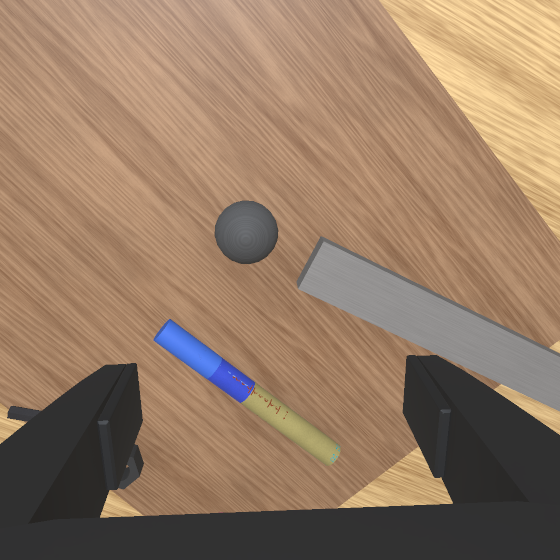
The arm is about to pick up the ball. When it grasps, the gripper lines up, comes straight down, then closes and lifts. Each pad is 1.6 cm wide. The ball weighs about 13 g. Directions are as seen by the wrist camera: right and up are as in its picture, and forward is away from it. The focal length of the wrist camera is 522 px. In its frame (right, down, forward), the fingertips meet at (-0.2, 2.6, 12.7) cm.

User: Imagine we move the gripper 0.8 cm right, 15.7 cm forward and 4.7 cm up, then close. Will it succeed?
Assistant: No.
